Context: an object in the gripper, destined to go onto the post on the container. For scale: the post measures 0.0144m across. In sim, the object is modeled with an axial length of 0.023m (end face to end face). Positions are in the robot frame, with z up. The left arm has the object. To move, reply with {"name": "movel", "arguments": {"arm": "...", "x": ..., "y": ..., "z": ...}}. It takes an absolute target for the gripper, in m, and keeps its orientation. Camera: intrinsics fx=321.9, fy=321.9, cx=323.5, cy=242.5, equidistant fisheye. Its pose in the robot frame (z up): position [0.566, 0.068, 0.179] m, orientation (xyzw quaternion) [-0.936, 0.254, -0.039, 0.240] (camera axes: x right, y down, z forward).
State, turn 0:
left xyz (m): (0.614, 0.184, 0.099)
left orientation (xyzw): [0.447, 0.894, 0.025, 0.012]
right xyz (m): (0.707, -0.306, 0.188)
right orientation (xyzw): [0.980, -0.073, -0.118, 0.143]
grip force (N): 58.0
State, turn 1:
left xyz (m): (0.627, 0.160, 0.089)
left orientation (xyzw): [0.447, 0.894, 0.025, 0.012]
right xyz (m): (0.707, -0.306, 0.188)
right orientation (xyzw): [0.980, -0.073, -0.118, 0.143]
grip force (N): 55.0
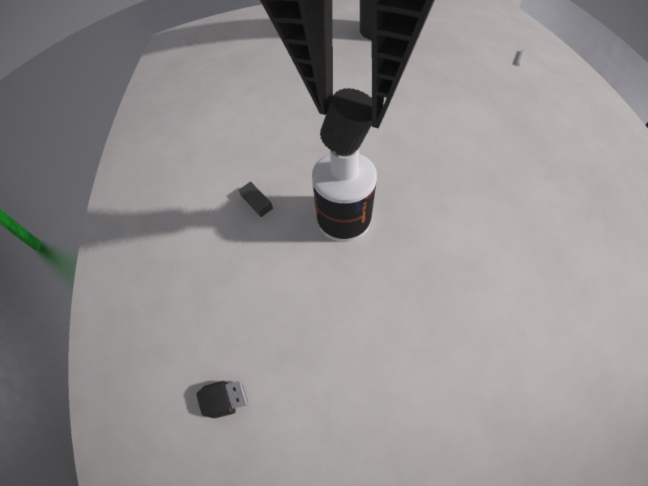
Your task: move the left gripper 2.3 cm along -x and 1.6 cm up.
{"name": "movel", "arguments": {"arm": "left", "x": 0.604, "y": 0.160, "z": 0.105}}
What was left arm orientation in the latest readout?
[0.447, 0.894, 0.025, 0.012]
